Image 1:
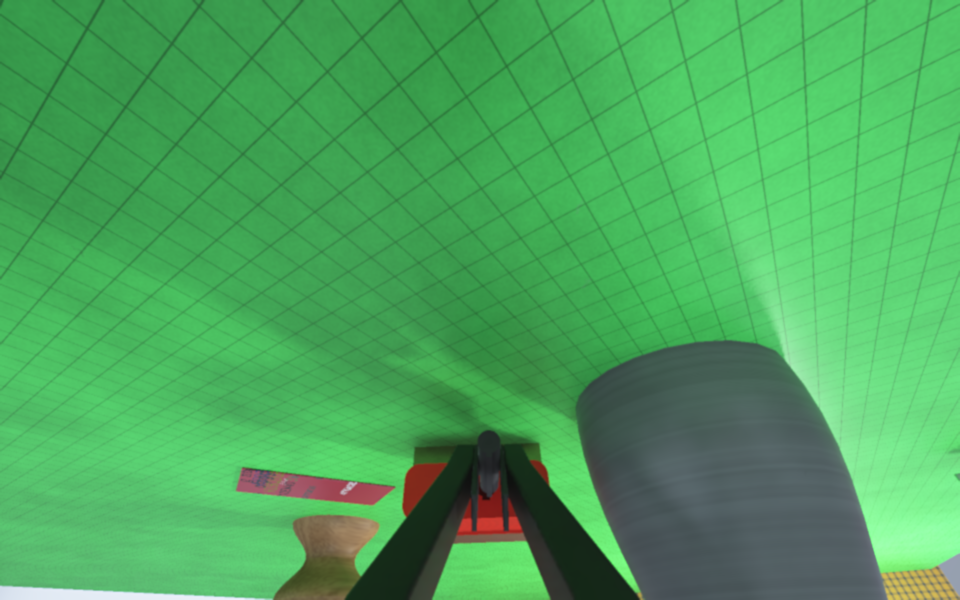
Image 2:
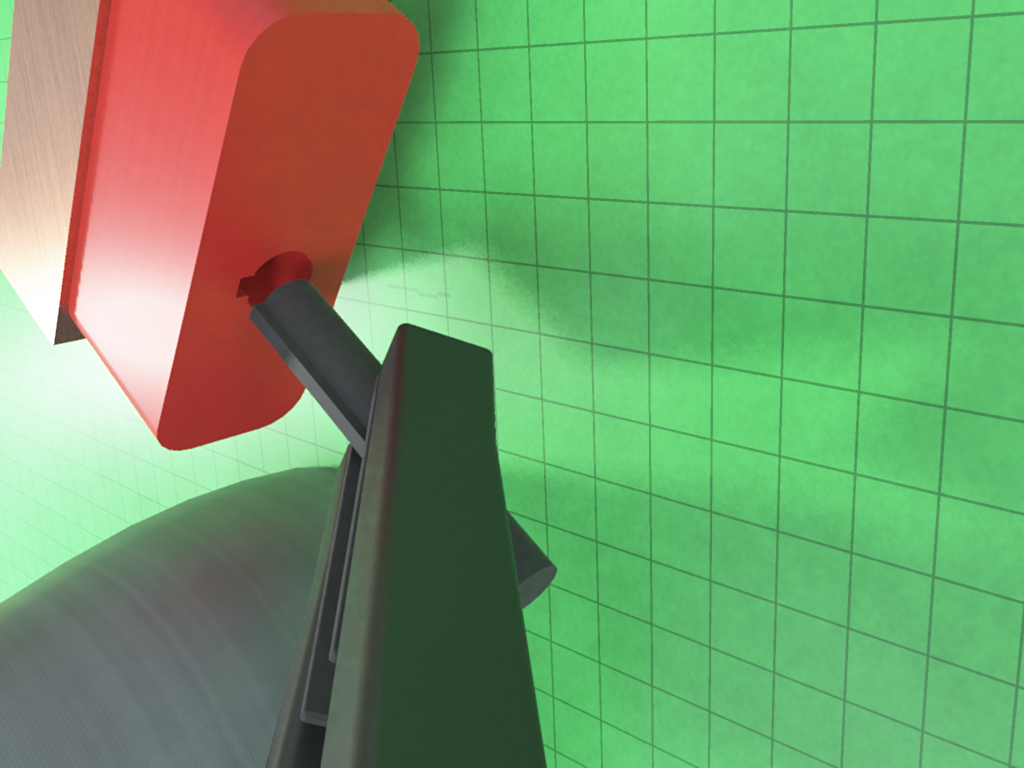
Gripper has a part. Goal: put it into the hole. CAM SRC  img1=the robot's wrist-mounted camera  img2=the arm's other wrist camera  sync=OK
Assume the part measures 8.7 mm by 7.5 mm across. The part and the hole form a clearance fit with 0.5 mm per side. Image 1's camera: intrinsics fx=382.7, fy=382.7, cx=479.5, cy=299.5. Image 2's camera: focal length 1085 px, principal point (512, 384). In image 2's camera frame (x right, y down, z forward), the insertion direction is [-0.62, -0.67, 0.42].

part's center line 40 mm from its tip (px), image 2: (499, 558)
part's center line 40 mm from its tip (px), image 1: (488, 446)
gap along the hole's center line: 2 mm
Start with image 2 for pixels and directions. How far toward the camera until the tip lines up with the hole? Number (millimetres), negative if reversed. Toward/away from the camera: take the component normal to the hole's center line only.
1
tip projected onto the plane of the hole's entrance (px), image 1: (489, 485)
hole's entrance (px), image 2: (280, 281)
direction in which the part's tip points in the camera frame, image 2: [-0.62, -0.67, 0.42]
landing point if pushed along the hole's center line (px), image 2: (276, 291)
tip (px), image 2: (287, 304)
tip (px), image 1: (489, 483)
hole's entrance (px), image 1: (485, 485)
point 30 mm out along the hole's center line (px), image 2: (432, 461)
